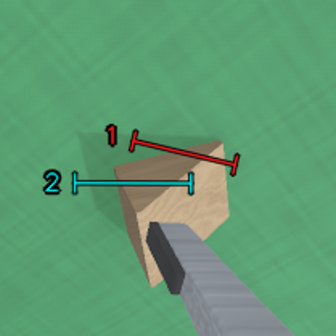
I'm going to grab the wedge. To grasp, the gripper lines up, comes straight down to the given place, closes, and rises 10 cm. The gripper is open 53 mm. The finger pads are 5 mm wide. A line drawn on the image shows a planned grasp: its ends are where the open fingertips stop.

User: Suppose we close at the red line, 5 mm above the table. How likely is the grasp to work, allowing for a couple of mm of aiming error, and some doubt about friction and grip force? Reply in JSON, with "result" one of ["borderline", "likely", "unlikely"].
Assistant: {"result": "unlikely"}
